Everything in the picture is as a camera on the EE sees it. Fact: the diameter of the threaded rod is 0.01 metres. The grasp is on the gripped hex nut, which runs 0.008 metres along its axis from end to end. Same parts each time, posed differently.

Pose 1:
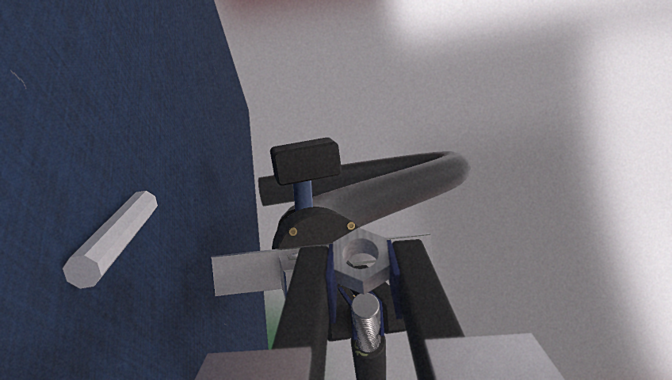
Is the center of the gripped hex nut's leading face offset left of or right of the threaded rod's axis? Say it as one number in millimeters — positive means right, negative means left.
0

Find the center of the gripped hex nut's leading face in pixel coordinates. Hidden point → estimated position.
(362,268)

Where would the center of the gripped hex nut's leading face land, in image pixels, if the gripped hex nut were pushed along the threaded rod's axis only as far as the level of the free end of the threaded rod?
(365,305)

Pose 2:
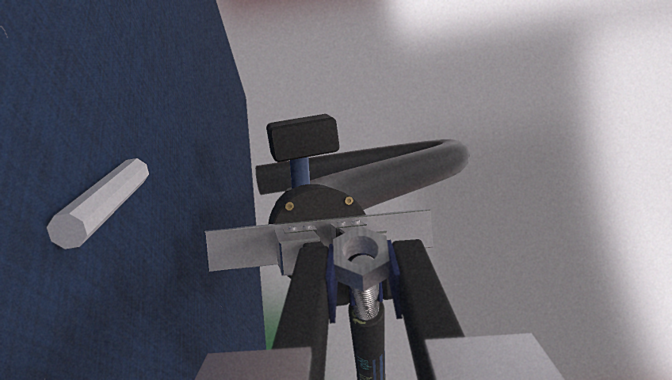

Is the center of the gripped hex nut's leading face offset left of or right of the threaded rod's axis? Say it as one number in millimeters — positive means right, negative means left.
-1

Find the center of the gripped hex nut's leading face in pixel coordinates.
(361,266)

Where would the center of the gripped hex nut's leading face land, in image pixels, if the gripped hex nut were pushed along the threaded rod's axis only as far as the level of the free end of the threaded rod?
(363,284)

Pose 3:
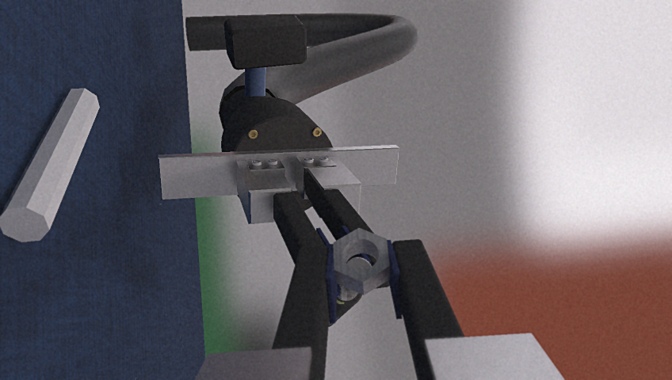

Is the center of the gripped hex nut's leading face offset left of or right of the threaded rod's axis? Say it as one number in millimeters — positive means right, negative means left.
0

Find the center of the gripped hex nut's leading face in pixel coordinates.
(361,268)

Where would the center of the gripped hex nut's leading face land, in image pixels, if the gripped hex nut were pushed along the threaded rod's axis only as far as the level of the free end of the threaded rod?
(358,272)

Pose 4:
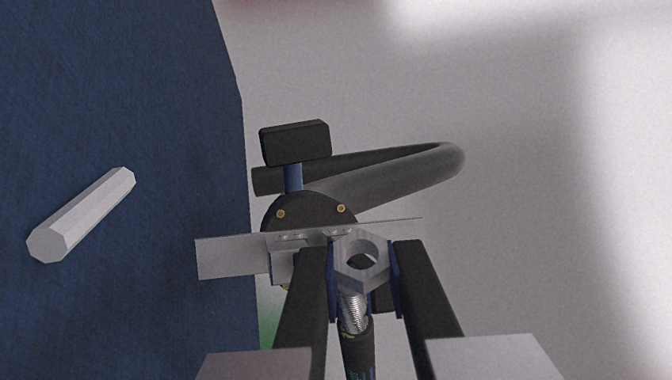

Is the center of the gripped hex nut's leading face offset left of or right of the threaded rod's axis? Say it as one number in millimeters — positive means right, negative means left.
4

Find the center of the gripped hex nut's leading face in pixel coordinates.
(361,268)

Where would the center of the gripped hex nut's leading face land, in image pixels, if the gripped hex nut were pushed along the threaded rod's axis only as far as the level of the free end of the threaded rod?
(362,284)

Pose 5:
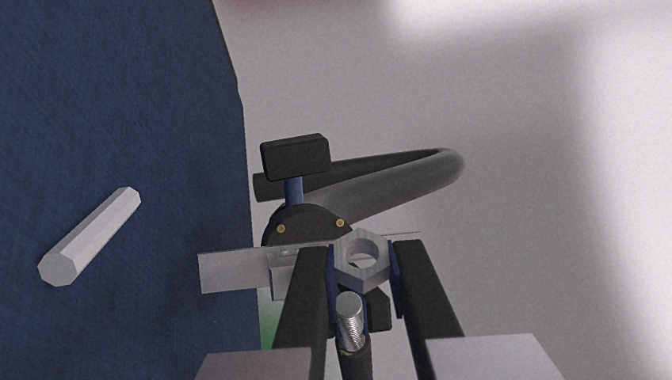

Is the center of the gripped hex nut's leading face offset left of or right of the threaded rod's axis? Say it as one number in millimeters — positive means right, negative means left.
6

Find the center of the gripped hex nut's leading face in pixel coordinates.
(361,267)

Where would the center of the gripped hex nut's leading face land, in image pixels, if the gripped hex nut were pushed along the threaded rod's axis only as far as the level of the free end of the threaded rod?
(363,299)

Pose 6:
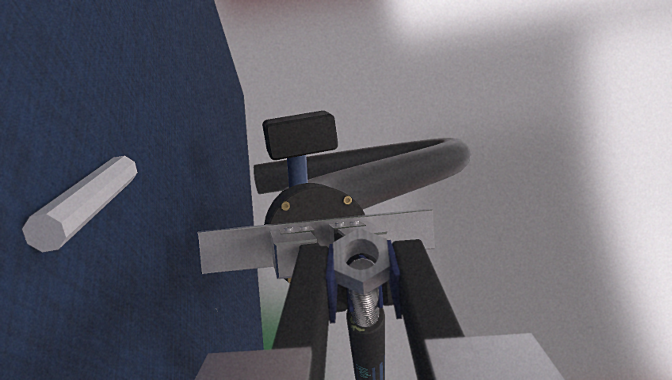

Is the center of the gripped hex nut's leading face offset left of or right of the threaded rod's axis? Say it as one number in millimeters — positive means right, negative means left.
0

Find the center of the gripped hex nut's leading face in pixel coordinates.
(361,268)

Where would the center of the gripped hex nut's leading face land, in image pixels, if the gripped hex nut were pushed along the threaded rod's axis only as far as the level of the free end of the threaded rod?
(362,271)

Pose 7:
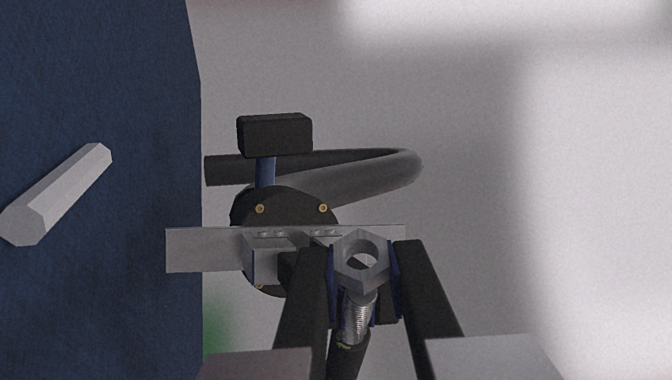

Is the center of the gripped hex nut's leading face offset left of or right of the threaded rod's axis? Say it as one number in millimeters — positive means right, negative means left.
-2

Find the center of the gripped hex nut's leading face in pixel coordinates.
(361,268)

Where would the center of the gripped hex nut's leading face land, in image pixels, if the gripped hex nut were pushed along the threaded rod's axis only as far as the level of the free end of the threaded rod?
(361,272)

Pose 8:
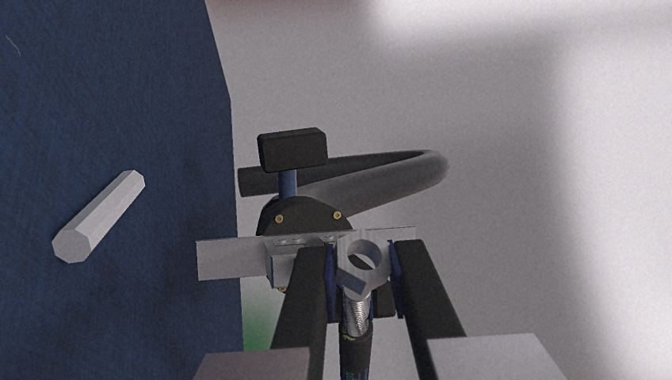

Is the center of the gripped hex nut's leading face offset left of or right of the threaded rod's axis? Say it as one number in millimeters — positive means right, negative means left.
0

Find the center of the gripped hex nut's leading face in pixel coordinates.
(358,268)

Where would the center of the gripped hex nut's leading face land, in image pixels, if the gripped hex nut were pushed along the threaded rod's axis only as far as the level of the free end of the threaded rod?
(357,302)
